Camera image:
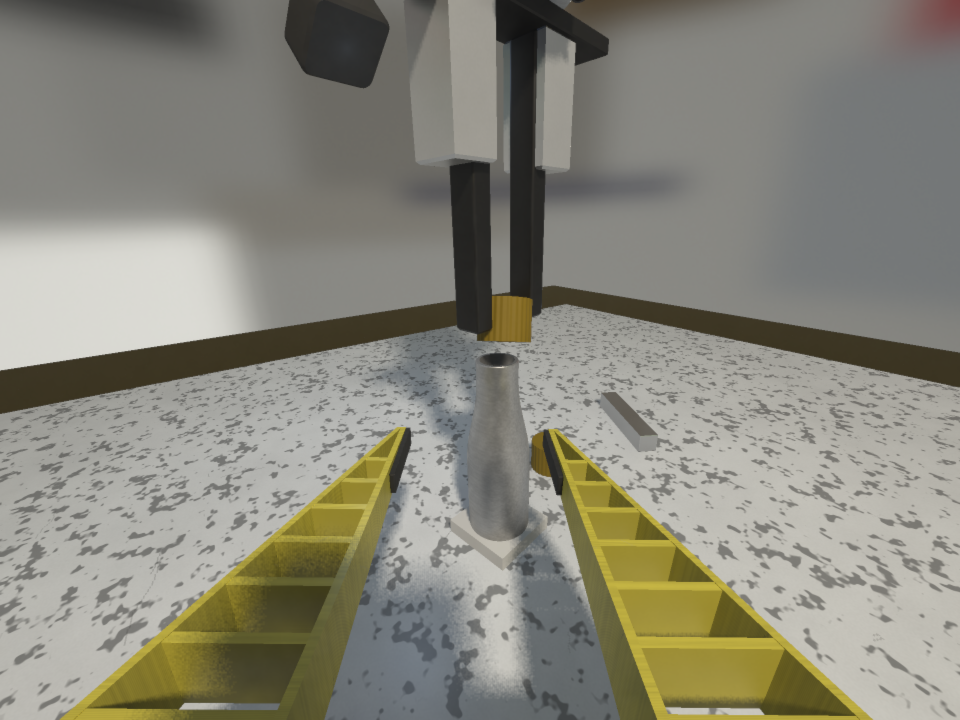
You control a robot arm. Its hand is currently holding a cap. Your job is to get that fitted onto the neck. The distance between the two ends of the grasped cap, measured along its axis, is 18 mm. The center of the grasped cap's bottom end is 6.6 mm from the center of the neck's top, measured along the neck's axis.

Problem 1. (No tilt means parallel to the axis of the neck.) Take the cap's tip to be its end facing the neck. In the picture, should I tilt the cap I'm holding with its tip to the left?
No

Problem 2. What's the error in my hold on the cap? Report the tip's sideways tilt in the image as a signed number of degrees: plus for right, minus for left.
-2°

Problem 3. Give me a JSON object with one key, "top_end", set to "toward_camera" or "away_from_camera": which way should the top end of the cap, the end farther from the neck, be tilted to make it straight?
{"top_end": "toward_camera"}

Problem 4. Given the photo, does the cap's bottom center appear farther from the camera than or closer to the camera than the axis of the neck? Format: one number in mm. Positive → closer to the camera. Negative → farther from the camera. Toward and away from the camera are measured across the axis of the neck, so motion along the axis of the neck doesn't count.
-3.6

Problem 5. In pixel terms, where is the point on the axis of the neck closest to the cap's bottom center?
(496, 344)

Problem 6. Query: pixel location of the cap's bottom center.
(503, 341)

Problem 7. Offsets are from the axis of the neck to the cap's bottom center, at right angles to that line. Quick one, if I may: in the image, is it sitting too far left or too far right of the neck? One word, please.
right

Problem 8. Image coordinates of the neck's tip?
(497, 359)

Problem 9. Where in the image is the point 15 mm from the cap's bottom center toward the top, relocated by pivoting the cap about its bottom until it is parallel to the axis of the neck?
(503, 306)

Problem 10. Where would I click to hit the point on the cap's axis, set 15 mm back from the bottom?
(504, 305)

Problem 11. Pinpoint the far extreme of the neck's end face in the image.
(497, 352)

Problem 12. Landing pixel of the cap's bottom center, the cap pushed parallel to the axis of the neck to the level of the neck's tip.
(503, 356)

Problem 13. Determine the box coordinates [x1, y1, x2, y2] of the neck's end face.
[475, 352, 518, 367]
